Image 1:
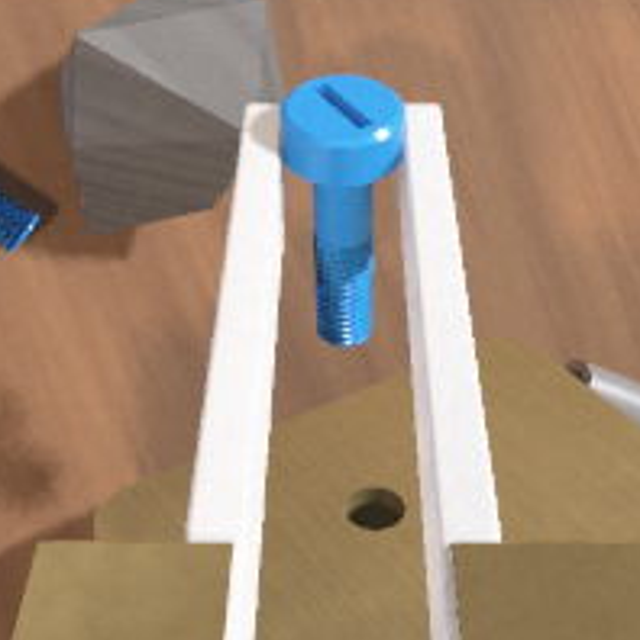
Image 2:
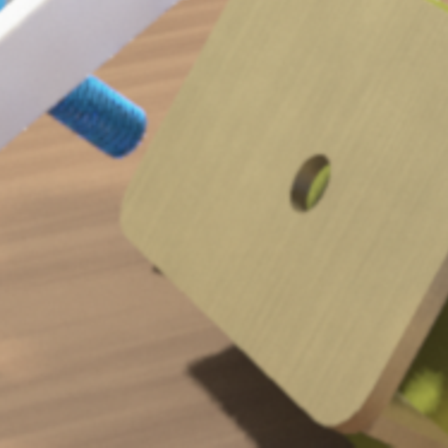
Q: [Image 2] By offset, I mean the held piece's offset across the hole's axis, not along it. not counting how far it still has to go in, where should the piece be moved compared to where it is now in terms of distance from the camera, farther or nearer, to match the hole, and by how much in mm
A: farther, 1.7 mm
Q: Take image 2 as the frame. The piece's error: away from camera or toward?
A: Toward the camera.
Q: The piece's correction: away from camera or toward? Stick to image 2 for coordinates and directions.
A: Away from the camera.
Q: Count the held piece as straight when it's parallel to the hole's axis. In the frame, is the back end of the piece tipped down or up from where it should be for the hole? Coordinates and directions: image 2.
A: up
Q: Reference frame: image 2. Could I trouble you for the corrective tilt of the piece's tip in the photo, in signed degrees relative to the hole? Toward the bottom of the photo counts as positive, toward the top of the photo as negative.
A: -7.4°
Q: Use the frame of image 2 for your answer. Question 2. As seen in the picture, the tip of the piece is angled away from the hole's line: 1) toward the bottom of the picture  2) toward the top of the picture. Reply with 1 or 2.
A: 1
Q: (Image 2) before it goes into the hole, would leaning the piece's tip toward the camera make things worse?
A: no
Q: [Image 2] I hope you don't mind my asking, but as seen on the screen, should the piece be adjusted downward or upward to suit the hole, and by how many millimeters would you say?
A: Upward, 5.1 mm
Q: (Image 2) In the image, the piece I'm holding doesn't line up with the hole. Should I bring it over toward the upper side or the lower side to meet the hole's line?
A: upper
